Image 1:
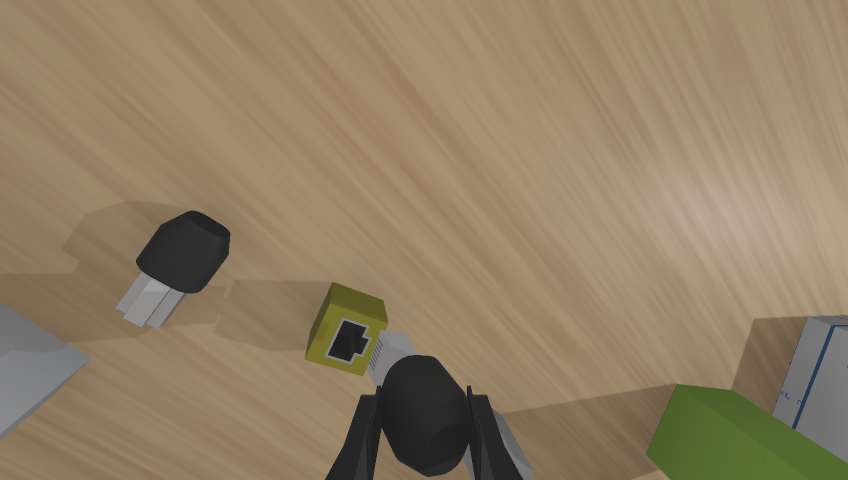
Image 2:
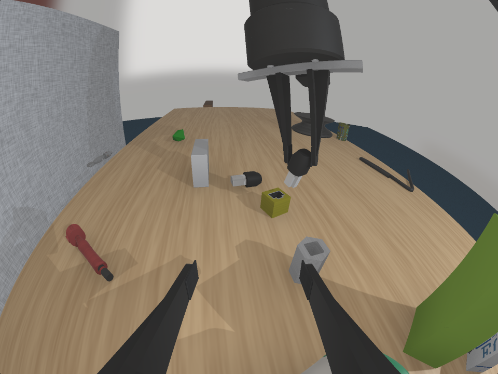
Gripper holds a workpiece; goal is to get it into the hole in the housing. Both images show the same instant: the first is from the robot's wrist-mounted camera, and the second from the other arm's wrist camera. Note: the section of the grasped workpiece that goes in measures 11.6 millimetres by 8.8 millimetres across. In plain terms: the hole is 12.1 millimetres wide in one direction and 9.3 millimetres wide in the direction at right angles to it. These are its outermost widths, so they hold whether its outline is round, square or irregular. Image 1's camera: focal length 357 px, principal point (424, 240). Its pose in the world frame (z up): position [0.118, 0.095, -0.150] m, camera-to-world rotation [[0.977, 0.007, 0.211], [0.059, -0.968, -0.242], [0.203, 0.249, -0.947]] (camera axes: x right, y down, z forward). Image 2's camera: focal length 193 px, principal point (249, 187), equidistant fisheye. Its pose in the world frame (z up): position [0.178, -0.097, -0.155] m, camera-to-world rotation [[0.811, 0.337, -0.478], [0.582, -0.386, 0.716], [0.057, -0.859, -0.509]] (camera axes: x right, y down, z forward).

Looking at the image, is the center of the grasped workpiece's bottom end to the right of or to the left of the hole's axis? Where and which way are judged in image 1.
right
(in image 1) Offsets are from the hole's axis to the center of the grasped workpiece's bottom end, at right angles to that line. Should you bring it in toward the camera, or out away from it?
Out away from it
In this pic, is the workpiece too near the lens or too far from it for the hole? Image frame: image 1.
Too near
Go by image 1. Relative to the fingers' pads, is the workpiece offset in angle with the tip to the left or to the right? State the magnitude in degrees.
27° left
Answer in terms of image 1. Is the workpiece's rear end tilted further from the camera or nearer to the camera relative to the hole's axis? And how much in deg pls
6° further
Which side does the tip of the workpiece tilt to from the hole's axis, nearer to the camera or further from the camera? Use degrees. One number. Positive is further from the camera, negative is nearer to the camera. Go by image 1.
-6
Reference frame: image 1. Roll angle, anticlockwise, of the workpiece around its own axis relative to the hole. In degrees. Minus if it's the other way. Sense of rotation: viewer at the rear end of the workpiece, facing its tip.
6
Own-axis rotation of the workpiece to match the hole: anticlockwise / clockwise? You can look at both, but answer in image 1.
clockwise
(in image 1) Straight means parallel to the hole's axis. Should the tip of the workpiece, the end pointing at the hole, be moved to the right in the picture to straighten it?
Yes
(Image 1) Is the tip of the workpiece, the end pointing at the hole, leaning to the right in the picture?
No
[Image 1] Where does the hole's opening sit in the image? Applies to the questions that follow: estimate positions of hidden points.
(347, 341)
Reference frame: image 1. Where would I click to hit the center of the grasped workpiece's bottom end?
(384, 349)
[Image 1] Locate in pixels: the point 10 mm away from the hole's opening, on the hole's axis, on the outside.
(347, 360)
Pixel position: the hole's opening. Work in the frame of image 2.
(276, 194)
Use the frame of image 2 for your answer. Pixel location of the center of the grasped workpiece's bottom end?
(290, 183)
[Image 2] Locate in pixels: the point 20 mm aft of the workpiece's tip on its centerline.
(299, 165)
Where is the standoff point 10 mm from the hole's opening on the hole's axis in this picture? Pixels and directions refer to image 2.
(277, 184)
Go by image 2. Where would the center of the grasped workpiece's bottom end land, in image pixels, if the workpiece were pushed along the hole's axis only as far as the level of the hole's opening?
(288, 196)
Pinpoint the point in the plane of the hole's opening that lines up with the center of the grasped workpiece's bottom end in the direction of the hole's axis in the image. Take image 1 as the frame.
(379, 325)
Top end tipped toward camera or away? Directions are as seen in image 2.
toward
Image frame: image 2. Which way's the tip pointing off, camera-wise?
Away from the camera.
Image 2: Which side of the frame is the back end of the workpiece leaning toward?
Right
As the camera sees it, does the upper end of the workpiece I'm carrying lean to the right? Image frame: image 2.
Yes
